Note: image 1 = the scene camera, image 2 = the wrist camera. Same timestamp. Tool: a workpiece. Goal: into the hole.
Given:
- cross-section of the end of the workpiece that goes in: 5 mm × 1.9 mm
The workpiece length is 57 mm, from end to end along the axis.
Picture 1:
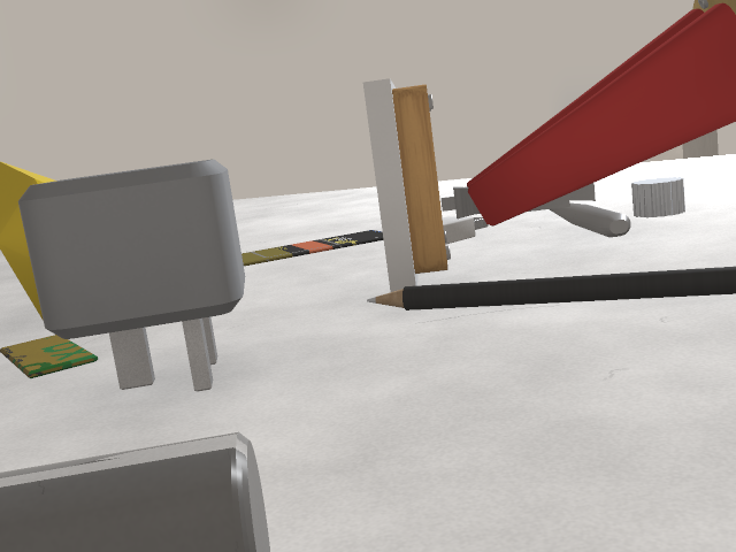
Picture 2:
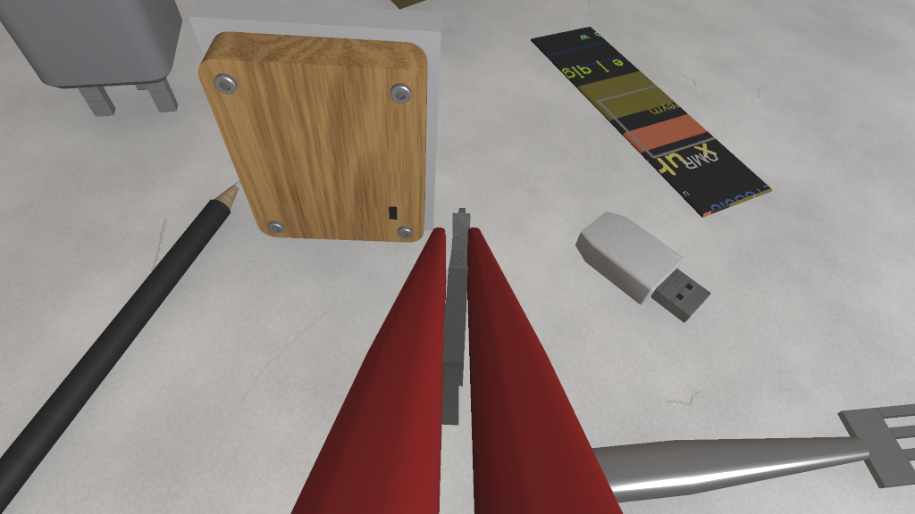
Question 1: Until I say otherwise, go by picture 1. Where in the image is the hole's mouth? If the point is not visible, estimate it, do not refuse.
(440, 217)
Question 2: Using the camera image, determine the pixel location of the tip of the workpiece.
(441, 204)
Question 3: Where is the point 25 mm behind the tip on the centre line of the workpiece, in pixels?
(506, 196)
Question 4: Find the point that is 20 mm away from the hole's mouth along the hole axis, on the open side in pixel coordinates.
(495, 210)
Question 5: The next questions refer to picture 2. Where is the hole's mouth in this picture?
(393, 213)
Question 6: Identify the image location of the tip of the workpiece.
(462, 213)
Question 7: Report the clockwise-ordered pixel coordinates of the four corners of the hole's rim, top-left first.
(388, 206), (396, 206), (397, 219), (389, 219)
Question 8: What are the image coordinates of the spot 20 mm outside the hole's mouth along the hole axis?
(387, 270)
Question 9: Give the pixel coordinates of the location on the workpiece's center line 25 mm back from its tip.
(457, 288)
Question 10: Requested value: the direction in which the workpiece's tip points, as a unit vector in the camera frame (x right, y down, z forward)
[0.05, -0.80, 0.60]
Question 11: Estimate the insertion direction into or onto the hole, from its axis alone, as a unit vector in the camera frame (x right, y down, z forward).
[0.00, -0.80, 0.60]
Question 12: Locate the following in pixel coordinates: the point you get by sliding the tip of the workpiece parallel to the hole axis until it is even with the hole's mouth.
(462, 210)
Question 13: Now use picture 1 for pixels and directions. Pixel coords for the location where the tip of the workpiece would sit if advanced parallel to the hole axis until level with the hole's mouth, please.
(438, 205)
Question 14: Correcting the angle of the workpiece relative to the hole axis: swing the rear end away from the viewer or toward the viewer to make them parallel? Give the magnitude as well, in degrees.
3° away
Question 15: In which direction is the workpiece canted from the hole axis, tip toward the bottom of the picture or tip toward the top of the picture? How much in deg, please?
0°
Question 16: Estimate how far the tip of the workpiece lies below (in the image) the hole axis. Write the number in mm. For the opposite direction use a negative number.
-5
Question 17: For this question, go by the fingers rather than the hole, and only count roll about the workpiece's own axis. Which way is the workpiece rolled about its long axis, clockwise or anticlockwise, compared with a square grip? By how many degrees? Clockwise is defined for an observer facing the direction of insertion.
0°
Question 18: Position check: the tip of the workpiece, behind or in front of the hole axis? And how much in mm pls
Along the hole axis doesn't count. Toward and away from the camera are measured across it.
19 mm behind
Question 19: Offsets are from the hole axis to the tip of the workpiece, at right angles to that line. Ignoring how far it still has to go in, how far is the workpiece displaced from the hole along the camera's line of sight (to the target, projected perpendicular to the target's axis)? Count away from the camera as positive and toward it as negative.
+19 mm
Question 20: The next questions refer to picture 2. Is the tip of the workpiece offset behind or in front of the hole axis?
In front
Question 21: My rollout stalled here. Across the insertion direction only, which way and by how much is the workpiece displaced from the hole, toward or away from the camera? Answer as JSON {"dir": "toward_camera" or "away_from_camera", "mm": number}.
{"dir": "toward_camera", "mm": 3}
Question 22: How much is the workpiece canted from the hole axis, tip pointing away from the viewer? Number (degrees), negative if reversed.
0
